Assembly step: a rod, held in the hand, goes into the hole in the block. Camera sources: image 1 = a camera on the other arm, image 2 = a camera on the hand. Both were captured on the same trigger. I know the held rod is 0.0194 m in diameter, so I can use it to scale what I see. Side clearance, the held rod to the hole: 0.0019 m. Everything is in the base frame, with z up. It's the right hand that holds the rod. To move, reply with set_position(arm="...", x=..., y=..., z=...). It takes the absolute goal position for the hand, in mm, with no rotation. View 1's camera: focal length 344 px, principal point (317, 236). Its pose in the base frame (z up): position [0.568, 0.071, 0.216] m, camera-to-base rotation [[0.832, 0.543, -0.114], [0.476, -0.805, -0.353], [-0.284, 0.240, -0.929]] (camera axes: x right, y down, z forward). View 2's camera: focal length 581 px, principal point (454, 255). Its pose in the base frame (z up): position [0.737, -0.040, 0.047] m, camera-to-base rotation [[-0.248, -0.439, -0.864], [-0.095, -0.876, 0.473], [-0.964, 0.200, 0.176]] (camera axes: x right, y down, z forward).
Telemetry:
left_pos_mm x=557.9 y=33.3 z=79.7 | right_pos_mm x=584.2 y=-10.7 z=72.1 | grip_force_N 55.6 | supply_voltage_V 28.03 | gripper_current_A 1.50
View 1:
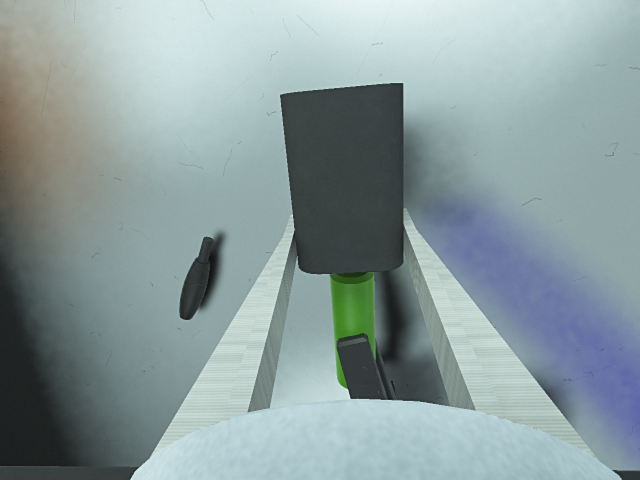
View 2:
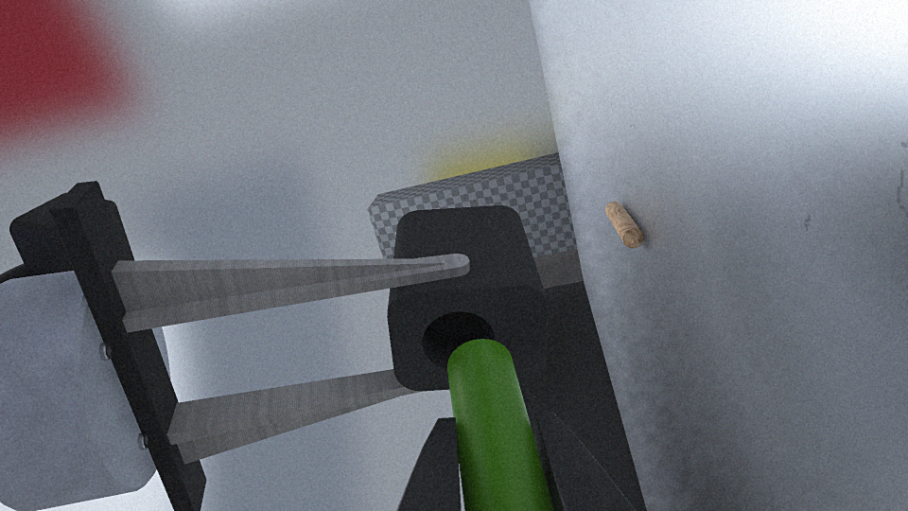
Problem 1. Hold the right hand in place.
set_position(arm="right", x=584.2, y=-10.7, z=72.1)
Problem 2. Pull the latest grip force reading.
55.6 N
